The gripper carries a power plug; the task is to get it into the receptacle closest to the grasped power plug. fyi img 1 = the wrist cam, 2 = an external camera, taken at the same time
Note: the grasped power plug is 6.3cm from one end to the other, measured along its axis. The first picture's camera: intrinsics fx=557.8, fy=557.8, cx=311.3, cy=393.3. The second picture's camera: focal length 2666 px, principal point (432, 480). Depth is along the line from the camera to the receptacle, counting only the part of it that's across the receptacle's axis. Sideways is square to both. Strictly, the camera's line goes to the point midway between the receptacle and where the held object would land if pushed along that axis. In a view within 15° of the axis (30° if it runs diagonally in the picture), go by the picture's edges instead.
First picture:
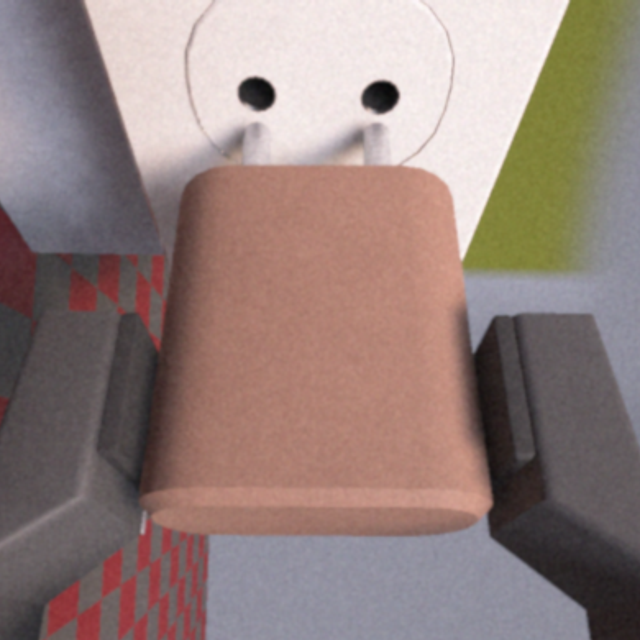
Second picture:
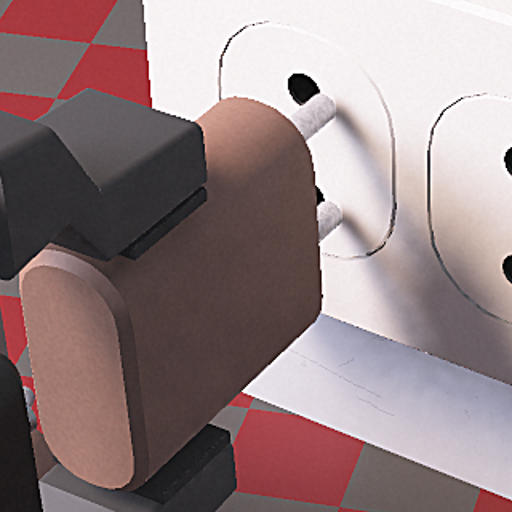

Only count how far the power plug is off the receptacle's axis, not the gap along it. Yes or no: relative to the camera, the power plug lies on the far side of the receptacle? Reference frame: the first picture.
Yes
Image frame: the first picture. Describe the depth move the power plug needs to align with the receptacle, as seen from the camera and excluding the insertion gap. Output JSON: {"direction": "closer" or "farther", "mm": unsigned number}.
{"direction": "closer", "mm": 5.1}
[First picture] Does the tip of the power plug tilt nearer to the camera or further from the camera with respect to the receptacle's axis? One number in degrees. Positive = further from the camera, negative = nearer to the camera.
-1
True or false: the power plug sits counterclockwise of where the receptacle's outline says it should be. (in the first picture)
True.
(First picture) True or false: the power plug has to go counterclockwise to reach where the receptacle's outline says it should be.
False.
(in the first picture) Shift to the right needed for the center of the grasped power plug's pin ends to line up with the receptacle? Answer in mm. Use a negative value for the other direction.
0.2
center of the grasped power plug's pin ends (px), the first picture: (317, 131)
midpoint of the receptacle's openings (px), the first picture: (318, 96)
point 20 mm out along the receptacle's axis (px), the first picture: (318, 193)
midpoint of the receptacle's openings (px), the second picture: (306, 144)
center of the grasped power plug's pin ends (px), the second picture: (329, 159)
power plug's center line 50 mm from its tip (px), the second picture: (133, 331)
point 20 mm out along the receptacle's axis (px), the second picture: (230, 208)
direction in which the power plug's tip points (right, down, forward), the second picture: [0.52, -0.56, 0.65]
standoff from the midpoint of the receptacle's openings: 1.4 mm
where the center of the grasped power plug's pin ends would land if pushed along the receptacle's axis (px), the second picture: (334, 154)
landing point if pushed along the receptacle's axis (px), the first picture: (317, 125)
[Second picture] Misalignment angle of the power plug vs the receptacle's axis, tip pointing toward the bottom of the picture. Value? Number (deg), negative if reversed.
-1
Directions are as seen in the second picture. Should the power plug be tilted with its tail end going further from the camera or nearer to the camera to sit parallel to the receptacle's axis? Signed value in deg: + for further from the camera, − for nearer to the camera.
1
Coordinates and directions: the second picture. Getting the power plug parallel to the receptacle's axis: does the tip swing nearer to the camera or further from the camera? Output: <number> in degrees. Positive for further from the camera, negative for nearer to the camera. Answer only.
-1
